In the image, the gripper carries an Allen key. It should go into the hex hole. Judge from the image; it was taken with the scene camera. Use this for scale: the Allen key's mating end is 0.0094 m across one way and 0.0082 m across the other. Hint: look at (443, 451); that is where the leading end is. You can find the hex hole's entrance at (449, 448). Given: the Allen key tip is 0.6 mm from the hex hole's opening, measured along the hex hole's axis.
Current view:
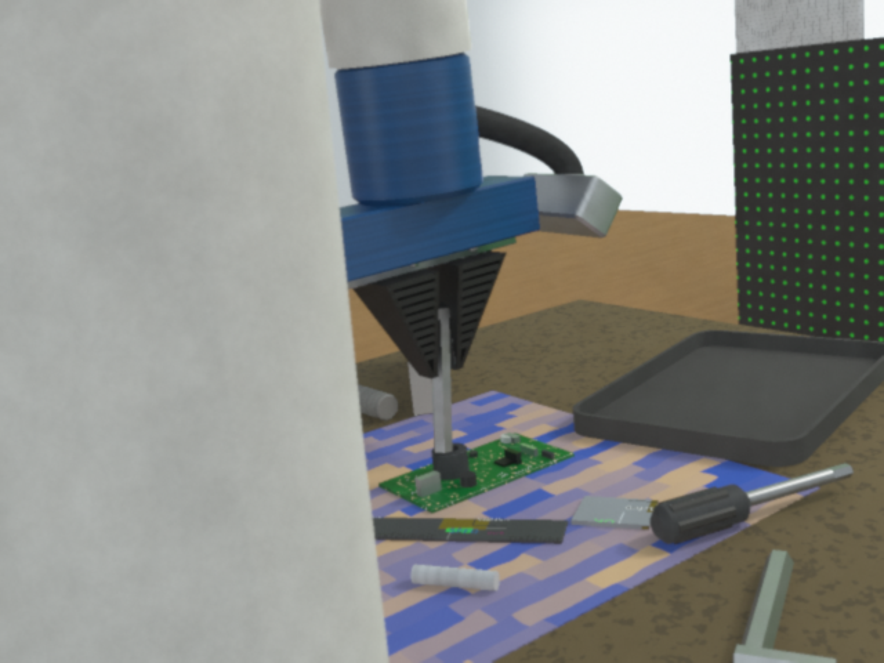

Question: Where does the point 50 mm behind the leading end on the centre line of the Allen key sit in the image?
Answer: (440, 346)
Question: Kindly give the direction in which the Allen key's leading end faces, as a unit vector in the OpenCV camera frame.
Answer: [0.03, 0.99, 0.17]
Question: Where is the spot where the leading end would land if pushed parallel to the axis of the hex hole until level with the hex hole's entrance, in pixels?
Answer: (443, 452)
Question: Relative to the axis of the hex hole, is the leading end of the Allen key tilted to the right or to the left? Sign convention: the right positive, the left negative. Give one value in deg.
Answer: -4.5
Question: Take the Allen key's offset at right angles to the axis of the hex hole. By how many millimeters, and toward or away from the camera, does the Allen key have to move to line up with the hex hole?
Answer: 3.8 mm away from the camera.
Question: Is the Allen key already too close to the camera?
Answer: Yes
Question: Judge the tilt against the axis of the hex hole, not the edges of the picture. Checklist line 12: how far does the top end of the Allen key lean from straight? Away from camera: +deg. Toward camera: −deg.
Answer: 4.3°
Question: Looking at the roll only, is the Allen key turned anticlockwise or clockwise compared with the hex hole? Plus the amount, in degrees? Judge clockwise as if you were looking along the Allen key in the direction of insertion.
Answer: Can't tell exactly from this view: probably between 7.0 degrees clockwise and 26.0 degrees anticlockwise. A closer look or another angle would help.
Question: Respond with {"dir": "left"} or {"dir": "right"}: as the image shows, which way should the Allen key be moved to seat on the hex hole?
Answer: {"dir": "right"}
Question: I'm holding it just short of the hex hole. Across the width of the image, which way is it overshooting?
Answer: To the left.
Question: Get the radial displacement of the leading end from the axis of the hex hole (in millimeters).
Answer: 4.7 mm
